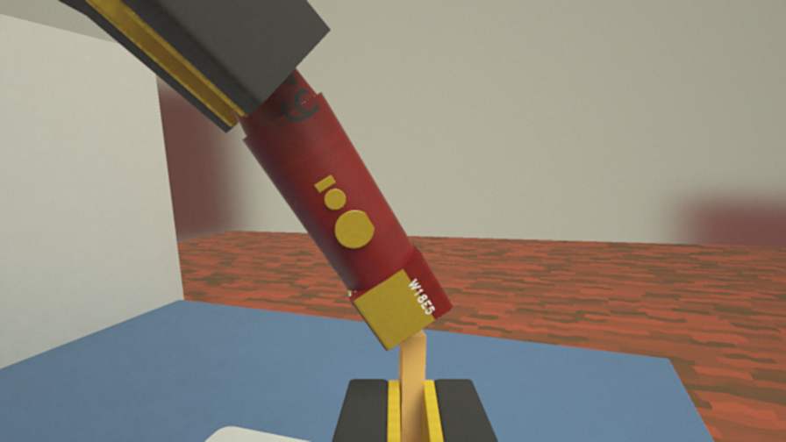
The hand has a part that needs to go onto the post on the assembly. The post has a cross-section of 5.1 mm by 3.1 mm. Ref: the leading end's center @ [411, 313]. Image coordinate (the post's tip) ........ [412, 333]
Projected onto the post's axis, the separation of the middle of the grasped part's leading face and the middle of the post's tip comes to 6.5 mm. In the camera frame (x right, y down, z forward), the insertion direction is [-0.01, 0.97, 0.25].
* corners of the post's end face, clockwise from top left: [399, 330], [421, 328], [426, 335], [403, 338]
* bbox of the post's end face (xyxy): [399, 328, 426, 338]
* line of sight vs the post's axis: 60°
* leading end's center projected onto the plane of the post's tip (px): [410, 342]
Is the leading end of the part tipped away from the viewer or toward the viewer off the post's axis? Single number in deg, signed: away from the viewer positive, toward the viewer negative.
11
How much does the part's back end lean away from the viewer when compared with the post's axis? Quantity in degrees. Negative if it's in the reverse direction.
-11
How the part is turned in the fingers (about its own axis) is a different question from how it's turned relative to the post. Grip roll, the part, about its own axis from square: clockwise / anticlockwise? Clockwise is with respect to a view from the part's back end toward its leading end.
clockwise
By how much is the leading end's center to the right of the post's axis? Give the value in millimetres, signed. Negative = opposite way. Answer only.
0
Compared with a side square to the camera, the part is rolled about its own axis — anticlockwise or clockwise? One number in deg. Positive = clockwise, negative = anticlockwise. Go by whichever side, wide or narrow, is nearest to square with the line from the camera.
2
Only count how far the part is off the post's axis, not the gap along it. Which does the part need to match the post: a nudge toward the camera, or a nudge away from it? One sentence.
It needs a nudge away from the camera.
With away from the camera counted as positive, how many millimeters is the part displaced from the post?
-4 mm
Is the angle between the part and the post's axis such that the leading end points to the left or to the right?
right
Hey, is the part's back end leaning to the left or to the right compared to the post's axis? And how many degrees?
left, 29°
